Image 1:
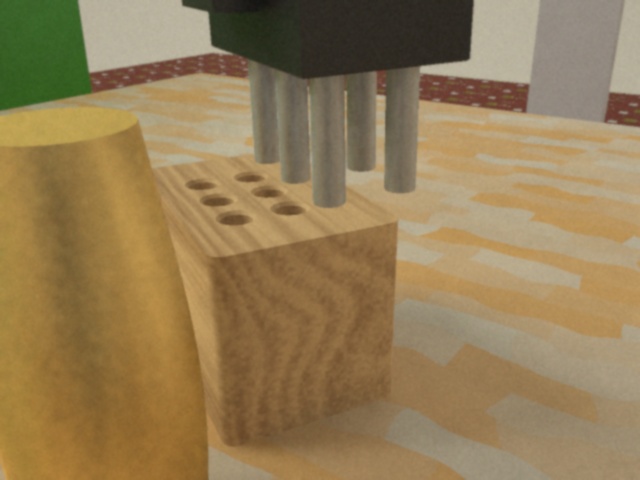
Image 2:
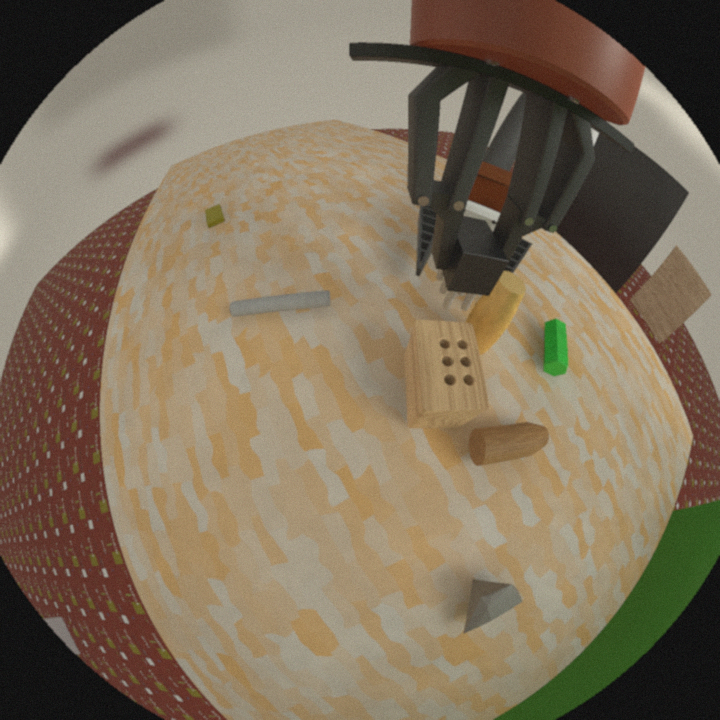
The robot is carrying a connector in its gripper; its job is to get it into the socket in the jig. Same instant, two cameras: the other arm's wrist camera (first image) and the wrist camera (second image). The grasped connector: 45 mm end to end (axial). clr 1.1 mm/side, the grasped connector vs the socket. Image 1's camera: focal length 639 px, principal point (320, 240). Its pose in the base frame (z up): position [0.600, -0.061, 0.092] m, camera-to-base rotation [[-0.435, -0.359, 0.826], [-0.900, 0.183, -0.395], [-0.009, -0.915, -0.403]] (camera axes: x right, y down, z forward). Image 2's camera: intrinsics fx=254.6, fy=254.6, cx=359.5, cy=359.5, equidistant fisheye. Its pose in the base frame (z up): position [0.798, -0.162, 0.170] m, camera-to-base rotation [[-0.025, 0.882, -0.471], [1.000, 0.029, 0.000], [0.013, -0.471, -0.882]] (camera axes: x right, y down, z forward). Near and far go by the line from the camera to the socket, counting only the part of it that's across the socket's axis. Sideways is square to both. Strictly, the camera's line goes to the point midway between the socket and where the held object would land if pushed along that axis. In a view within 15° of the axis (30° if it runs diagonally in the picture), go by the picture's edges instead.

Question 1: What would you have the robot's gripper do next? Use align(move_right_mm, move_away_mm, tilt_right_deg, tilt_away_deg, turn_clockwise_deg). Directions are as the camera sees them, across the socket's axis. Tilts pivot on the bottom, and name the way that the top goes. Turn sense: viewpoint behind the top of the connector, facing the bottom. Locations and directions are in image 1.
align(-16.2, 36.2, 1, 0, 0)
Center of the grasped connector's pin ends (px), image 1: (329, 173)
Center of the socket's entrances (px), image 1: (244, 195)
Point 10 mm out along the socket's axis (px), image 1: (241, 152)
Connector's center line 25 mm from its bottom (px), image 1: (325, 11)
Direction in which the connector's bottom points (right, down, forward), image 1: [0.03, 0.91, 0.41]
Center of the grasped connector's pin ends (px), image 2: (451, 292)
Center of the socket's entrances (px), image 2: (456, 360)
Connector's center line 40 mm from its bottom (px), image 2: (473, 241)
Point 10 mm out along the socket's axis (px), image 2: (462, 352)
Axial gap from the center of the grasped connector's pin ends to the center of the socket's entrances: 0.0163 m
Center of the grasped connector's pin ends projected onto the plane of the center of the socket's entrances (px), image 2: (444, 308)
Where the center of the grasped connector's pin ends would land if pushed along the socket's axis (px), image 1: (329, 262)

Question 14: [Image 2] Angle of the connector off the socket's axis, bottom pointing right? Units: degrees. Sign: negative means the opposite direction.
-1
